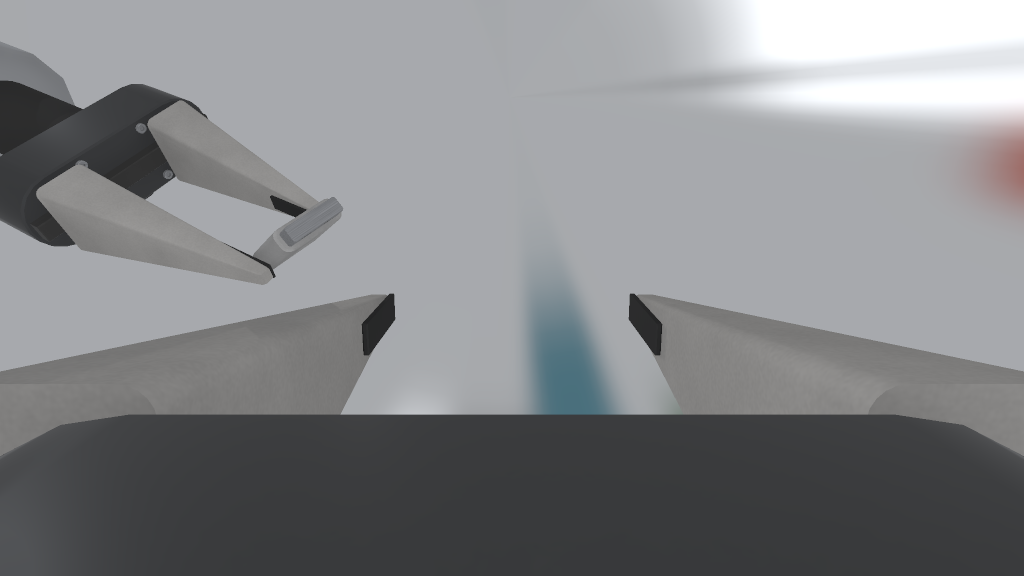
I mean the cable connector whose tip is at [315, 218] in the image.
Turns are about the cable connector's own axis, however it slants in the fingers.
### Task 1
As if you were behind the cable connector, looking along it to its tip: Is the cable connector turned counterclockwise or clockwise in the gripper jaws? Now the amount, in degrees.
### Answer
8° counterclockwise

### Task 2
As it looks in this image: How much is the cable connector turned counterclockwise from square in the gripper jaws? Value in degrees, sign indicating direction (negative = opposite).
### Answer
-8

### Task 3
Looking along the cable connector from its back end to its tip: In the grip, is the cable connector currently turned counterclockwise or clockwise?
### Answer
Counterclockwise
